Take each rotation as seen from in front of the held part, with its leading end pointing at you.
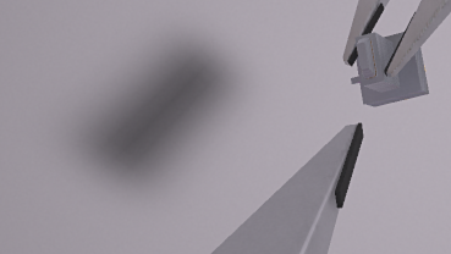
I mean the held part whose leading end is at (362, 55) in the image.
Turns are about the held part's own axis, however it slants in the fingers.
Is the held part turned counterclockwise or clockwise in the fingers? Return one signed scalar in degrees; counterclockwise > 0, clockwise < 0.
28.4

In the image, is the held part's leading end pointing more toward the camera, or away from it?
toward

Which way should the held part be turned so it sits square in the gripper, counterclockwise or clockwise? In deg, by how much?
clockwise, 28.4 degrees
